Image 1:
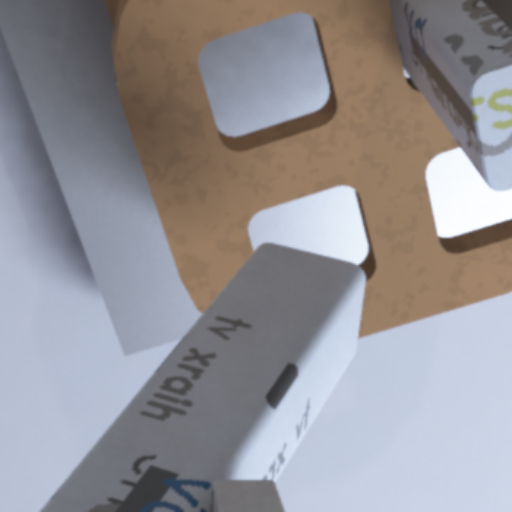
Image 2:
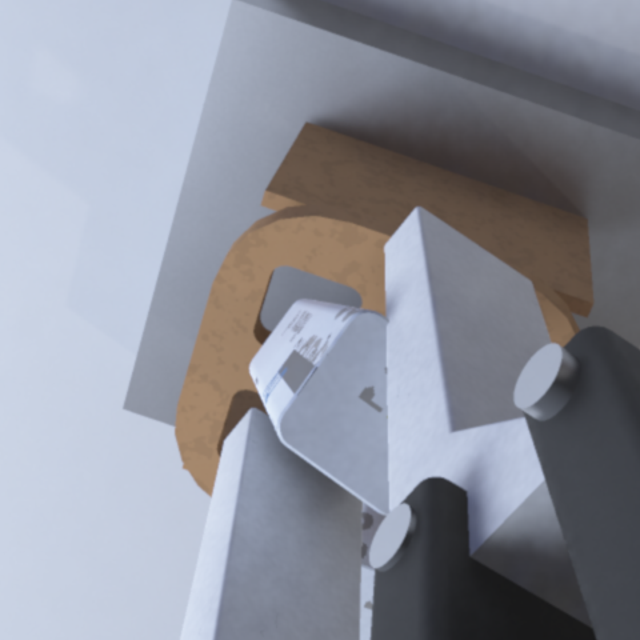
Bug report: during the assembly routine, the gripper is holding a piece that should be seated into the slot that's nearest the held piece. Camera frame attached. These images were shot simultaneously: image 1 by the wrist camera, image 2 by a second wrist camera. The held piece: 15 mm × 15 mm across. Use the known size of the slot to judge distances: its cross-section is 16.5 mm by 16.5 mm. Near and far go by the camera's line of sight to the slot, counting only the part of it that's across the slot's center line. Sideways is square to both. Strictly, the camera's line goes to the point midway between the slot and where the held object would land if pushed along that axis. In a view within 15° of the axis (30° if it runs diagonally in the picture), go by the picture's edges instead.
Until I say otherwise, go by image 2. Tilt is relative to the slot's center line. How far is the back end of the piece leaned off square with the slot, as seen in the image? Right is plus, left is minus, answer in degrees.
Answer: 5°
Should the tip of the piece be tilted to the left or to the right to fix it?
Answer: The tip should be tilted to the right.
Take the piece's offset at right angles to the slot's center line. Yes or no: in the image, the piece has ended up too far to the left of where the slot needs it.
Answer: No
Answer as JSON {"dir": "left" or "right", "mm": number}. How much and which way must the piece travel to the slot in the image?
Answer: {"dir": "left", "mm": 3.2}
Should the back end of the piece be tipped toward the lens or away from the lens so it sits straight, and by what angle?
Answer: Away from the lens, 30°
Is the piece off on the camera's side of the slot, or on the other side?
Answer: the camera's side
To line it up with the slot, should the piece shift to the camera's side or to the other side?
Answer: the other side
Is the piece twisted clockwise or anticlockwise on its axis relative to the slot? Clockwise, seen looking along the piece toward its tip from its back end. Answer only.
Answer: Clockwise
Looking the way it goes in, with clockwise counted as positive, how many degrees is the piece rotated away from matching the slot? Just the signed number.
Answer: +19
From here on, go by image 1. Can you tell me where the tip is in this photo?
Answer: [306, 301]
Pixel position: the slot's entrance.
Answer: [313, 247]
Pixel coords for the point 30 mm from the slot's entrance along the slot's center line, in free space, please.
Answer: [357, 356]
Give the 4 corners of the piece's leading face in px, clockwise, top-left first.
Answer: [256, 238], [368, 264], [354, 362], [249, 334]
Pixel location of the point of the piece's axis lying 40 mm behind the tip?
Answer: [181, 474]
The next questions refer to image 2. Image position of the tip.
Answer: [311, 360]
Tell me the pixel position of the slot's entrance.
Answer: [307, 317]
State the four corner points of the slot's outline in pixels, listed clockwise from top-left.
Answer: [274, 261], [366, 292], [338, 371], [249, 341]
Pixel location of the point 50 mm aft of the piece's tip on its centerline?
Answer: [347, 387]
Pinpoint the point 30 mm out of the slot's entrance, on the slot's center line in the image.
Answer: [270, 409]
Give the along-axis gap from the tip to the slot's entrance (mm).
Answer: 19.1 mm
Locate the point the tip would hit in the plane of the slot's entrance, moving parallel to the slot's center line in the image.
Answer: [331, 305]
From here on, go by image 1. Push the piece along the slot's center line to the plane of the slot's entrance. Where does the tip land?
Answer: [282, 236]
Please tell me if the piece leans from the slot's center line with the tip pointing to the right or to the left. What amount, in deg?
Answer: Right, 28°
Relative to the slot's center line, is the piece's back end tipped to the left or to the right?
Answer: Left
